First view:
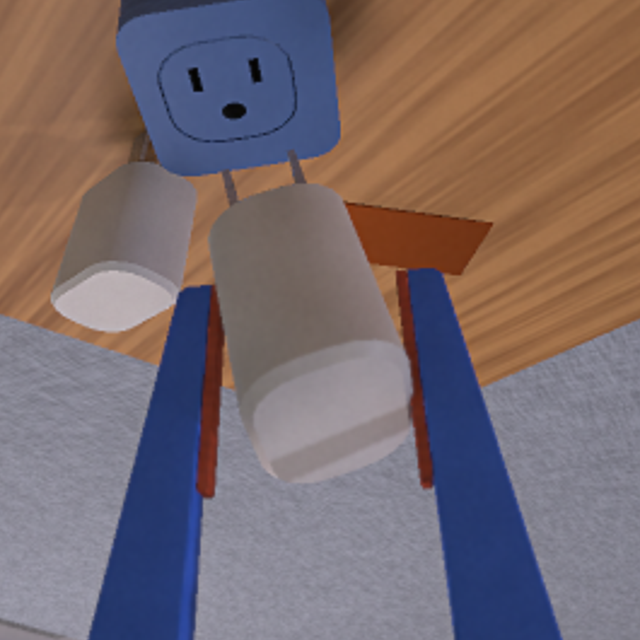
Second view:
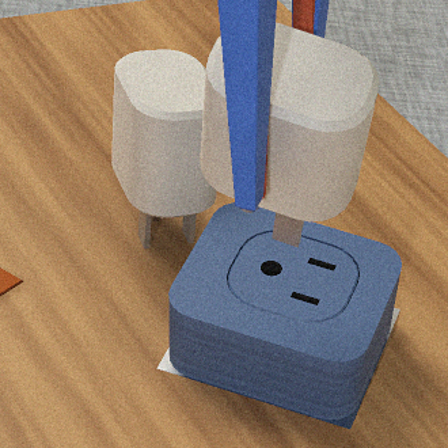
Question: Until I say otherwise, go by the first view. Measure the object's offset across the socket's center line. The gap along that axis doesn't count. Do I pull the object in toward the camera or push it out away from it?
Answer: Pull it in toward the camera, 4.2 mm.

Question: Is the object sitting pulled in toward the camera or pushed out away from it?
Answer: Pushed out away from the camera, 4.2 mm.

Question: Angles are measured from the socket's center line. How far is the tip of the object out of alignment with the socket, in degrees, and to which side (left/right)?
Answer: 8 degrees, left

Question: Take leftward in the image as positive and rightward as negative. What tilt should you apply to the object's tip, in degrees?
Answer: -8°

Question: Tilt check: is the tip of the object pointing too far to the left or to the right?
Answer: left

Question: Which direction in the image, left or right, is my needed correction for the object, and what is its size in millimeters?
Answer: Left, 5.9 mm

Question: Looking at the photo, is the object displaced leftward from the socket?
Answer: No

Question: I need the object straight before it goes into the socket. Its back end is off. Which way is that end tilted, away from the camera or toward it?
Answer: Toward the camera.

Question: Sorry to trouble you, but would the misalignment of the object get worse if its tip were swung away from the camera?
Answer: Yes

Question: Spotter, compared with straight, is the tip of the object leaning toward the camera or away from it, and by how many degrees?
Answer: Away from the camera, 6°
